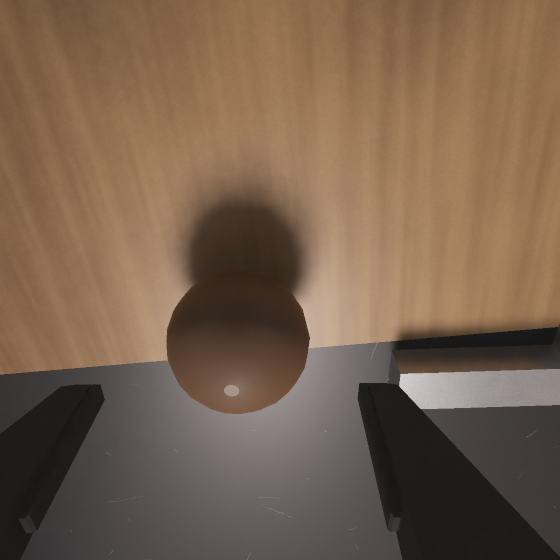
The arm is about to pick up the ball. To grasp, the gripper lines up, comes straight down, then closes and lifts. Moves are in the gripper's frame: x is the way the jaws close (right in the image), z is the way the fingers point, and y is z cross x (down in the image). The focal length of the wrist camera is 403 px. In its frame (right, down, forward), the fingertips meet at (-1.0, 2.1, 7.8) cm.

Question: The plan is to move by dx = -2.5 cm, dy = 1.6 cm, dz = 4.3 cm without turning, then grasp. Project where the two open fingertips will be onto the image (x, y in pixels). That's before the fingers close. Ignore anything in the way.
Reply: (85, 327) and (246, 326)

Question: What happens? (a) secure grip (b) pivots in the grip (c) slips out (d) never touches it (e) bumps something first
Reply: e
